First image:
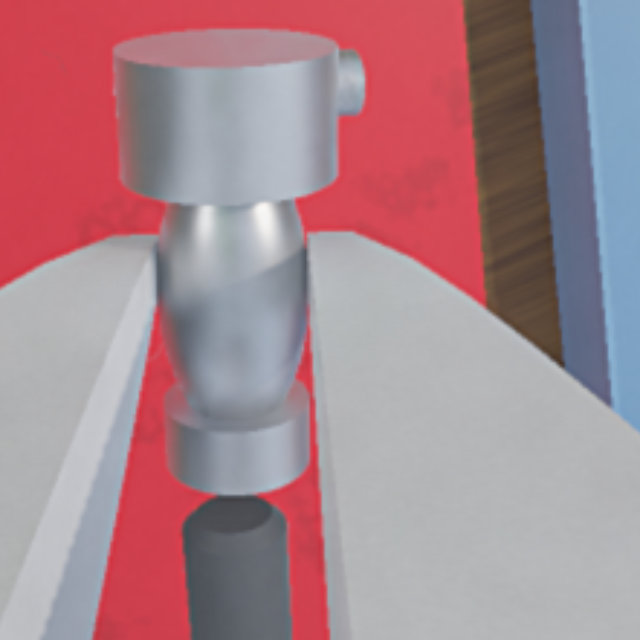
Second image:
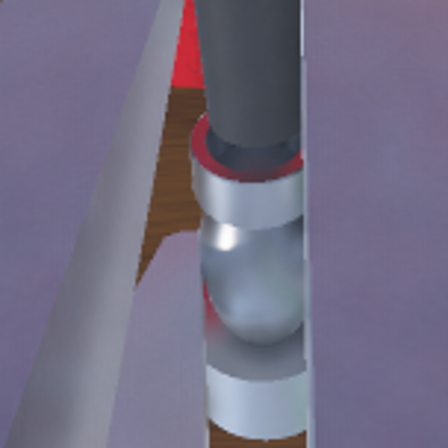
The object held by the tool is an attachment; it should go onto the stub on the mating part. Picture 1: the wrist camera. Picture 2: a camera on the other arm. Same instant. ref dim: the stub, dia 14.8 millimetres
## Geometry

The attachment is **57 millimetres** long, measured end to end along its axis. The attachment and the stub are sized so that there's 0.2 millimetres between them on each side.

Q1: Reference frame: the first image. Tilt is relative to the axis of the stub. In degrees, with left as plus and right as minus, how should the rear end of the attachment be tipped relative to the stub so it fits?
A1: +1.6°
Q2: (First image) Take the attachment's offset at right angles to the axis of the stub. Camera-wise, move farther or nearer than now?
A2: Nearer
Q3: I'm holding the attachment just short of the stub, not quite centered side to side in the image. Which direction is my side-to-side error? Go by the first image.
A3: Rightward.
